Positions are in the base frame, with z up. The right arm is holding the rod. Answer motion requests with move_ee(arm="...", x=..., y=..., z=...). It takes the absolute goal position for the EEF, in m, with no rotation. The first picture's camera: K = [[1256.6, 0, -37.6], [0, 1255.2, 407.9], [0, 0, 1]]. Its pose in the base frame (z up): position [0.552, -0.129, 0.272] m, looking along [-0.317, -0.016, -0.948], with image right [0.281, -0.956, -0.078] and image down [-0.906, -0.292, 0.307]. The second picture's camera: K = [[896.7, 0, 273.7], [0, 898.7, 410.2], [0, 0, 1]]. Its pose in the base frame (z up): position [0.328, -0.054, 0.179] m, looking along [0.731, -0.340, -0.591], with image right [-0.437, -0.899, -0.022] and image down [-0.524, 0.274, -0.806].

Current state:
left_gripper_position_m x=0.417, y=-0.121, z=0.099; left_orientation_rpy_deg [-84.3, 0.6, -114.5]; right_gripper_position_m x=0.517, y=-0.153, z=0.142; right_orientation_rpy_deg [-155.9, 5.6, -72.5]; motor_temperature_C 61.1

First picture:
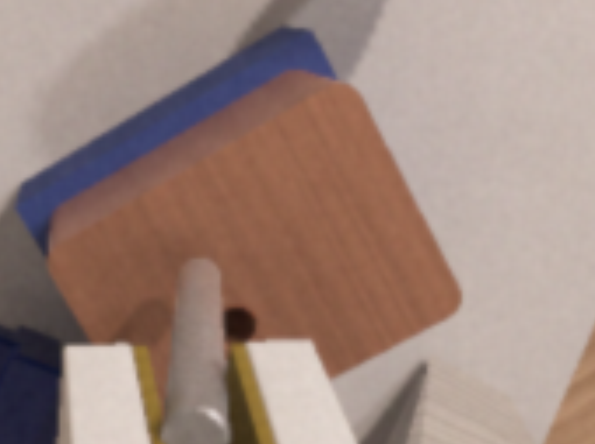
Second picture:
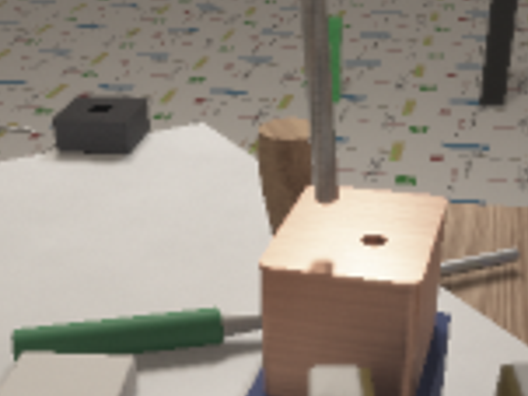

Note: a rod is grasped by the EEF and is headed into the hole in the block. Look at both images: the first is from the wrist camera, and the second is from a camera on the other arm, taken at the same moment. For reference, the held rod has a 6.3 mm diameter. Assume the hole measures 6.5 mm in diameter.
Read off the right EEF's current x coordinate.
0.517

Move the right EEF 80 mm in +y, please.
move_ee(arm="right", x=0.517, y=-0.073, z=0.142)

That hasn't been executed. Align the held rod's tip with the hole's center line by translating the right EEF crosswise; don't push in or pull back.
move_ee(arm="right", x=0.509, y=-0.163, z=0.142)
